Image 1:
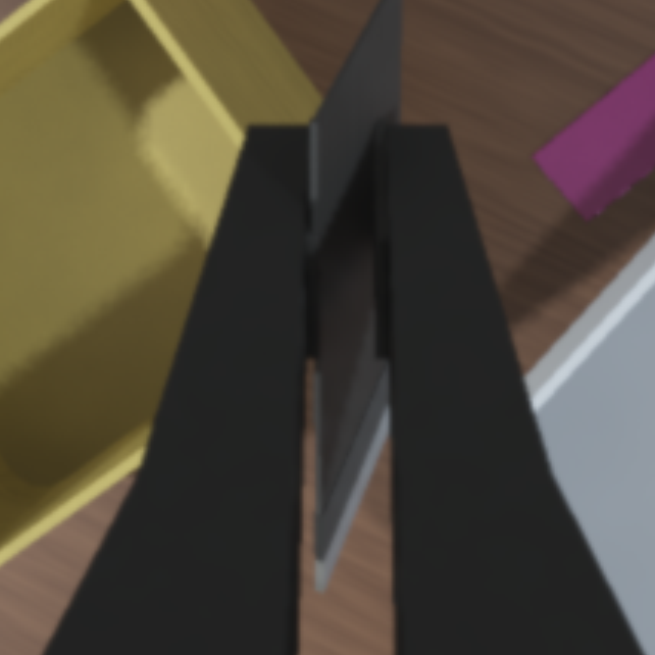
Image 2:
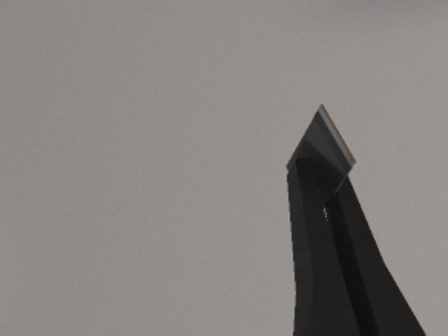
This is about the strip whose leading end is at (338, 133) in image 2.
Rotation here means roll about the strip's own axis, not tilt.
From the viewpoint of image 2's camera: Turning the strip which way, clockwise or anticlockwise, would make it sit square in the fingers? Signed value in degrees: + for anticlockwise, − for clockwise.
-17
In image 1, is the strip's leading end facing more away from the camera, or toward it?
away
